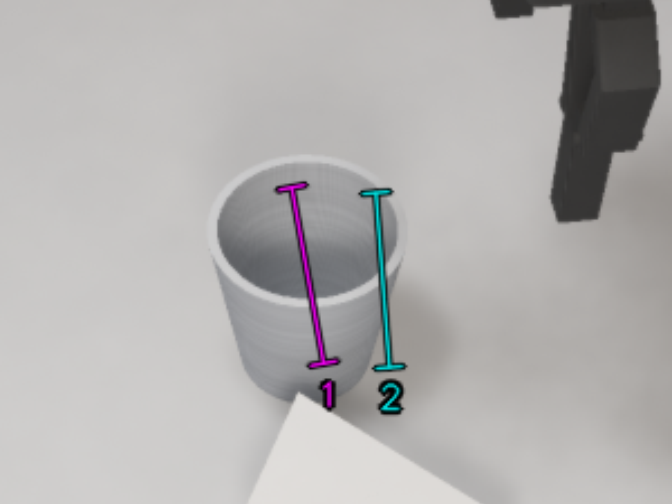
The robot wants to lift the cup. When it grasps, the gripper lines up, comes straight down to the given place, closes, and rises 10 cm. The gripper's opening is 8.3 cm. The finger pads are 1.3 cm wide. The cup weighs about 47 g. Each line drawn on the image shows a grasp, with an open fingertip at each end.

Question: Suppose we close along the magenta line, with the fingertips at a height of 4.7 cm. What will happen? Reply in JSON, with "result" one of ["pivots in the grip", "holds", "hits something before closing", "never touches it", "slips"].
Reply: {"result": "holds"}
